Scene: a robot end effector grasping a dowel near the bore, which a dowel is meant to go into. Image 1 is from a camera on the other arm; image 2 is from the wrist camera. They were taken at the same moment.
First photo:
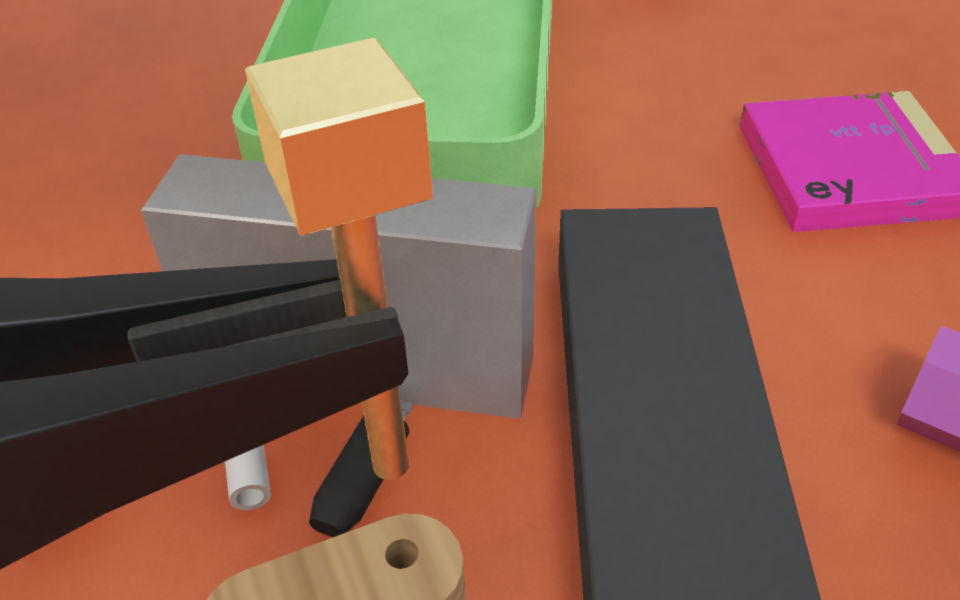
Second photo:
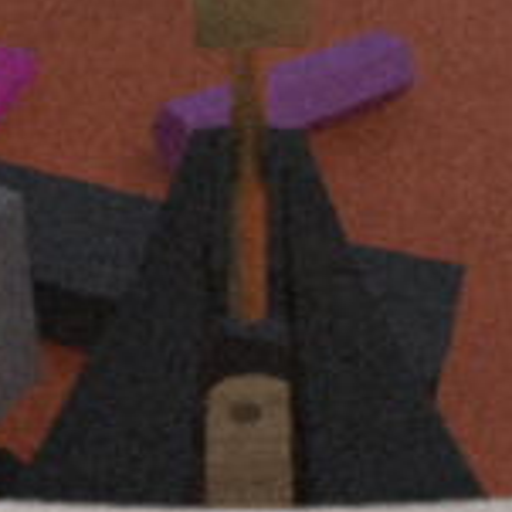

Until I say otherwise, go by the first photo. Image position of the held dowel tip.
(391,465)

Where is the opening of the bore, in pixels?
(401,553)

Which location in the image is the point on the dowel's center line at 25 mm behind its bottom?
(375,363)

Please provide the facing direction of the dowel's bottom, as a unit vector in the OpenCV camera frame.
[0.04, 0.74, 0.67]

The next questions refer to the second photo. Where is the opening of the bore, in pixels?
(244,412)

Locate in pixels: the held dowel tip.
(248,311)

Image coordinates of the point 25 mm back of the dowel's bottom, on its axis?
(247,202)

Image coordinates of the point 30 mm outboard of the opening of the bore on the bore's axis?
(250,303)

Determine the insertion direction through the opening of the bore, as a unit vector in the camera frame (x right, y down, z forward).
[-0.03, 0.90, 0.44]

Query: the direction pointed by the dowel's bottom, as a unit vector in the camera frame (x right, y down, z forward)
[0.01, 0.90, 0.44]

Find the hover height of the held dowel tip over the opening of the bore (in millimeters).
27.5

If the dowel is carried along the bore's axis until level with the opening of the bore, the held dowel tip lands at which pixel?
(243,410)

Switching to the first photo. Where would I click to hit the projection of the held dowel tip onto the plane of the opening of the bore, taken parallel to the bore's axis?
(404,551)

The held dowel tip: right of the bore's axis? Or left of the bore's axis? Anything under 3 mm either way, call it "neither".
neither

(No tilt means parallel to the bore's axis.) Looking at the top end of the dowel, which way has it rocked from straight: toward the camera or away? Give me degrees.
Away from the camera, 2°

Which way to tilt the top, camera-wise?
Toward the camera.
